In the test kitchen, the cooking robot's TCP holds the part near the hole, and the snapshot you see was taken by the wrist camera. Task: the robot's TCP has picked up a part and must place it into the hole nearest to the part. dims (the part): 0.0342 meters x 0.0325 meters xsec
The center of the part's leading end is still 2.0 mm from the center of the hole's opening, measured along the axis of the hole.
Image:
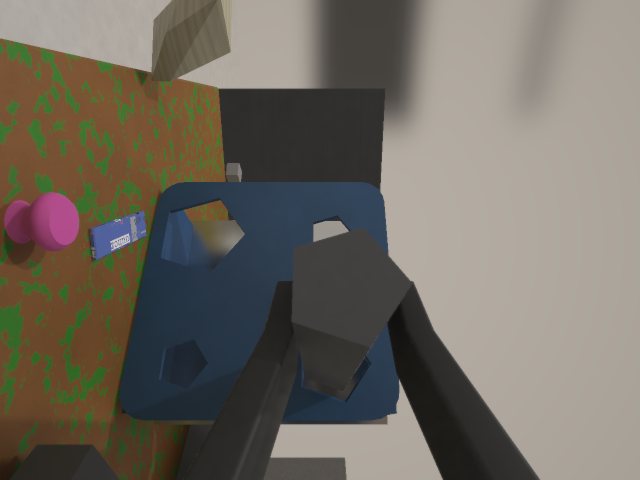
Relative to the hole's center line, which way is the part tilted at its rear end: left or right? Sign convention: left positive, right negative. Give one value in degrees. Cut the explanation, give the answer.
0
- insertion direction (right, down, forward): [0.00, 0.43, 0.90]
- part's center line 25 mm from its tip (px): (333, 351)
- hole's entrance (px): (332, 363)

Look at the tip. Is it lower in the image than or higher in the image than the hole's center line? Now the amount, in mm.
1.9 mm higher
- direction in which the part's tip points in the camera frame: [0.00, 0.43, 0.90]
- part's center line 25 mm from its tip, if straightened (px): (333, 351)
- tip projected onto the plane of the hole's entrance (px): (332, 359)
